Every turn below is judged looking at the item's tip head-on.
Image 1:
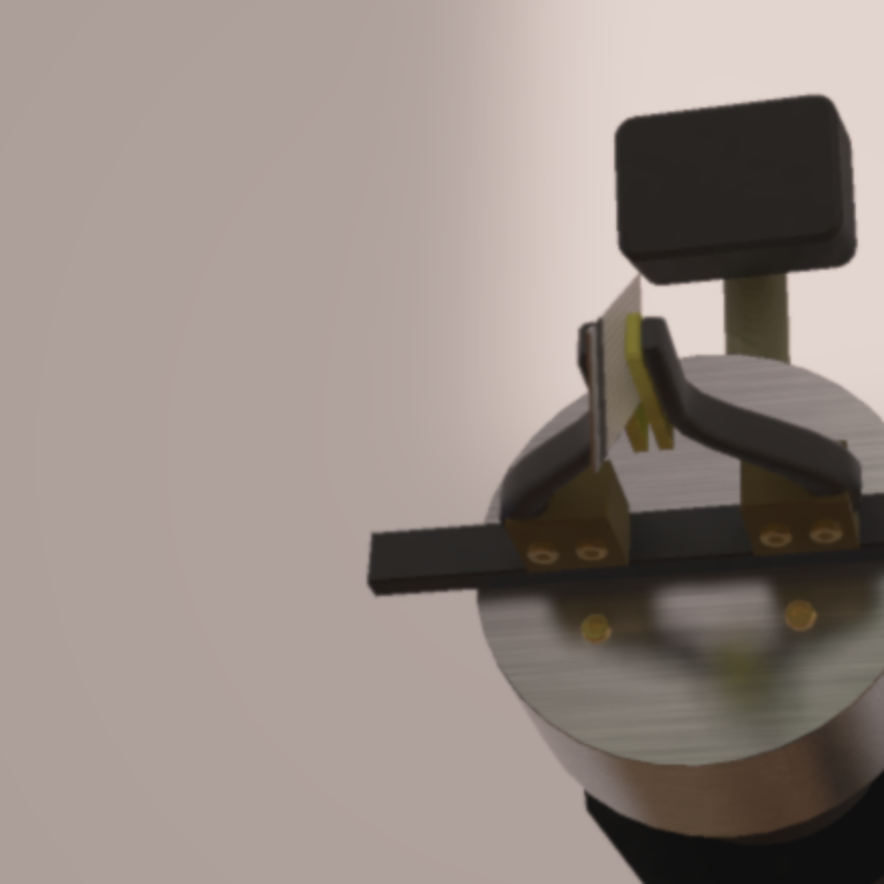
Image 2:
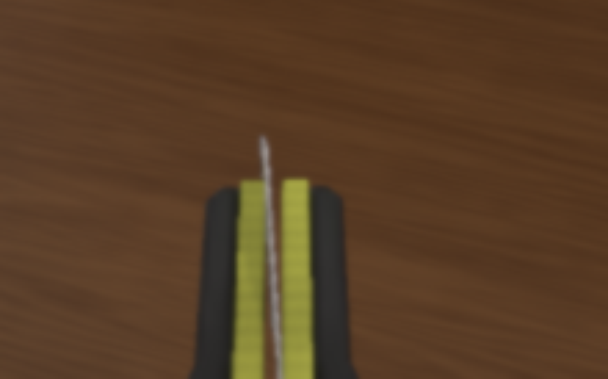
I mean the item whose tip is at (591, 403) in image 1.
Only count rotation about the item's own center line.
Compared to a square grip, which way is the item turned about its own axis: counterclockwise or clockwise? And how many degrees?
clockwise, 5°
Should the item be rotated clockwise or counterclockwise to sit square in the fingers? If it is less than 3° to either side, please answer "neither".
counterclockwise
